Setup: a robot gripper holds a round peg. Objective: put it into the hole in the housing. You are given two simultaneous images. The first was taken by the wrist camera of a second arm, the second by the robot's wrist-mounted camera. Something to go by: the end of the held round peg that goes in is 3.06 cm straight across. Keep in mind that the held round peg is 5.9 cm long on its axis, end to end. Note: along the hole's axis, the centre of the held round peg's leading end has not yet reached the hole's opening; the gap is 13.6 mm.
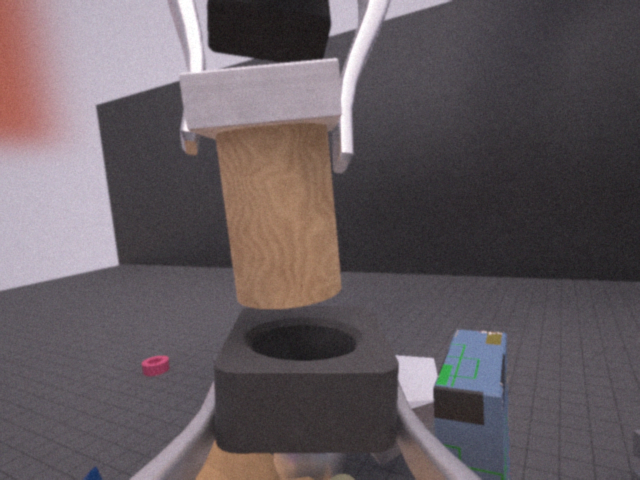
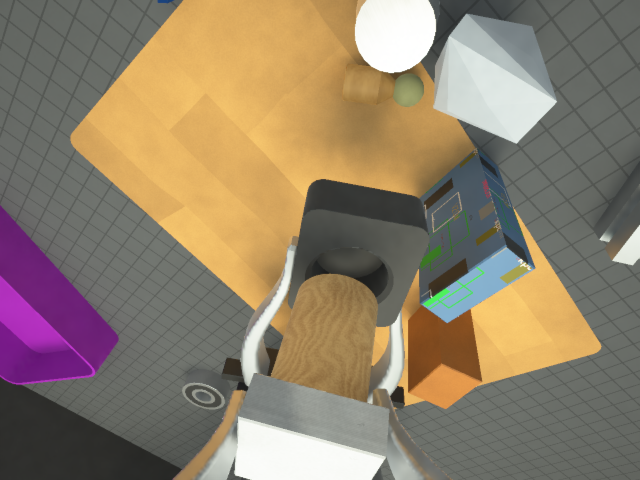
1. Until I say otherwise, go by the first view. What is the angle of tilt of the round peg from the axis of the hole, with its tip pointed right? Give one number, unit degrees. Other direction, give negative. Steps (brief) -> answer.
Tip at (289, 291)
50 mm back along its center line: (270, 117)
If it were straight, that would be at (290, 117)
The difference has a component of 19.6 px left
At about 3.61 px/mm, that's 19.6 / 3.61 = 5.4 mm
Its tail end leans asin(5.4 / 50) = 6° that way, so its tip points right
Final answer: 6
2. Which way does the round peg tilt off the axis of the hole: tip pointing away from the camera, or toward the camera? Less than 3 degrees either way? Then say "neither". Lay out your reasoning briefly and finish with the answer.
Tip at (289, 291)
50 mm back along its center line: (270, 117)
If it were straight, that would be at (290, 117)
The difference has a component of 1.1 px toward the camera
At about 0.61 px/mm, that's 1.1 / 0.61 = 1.8 mm
Its tail end leans asin(1.8 / 50) = 2° that way, so its tip points away from the camera
Final answer: neither
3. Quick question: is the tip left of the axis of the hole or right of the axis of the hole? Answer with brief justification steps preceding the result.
Tip at (289, 291), hole at (304, 336)
Gap along the axis ≈ 13.6 mm
Pushed straight in, it lands at (289, 335)
Its miss has a component of 14.4 px left
Scale that way ≈ 3.34 px/mm
Offset = 14.4 / 3.34 = 4.3 mm
Final answer: left
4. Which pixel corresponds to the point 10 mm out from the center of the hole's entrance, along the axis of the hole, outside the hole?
(304, 303)
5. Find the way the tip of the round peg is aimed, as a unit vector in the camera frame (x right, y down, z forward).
[0.09, 0.98, 0.17]
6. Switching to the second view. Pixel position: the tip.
(336, 303)
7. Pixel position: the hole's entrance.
(348, 281)
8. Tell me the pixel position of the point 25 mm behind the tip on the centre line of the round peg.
(324, 359)
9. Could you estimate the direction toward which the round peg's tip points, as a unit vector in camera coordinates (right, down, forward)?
[0.19, -0.62, 0.76]
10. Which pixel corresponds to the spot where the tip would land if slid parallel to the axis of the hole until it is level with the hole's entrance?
(338, 278)
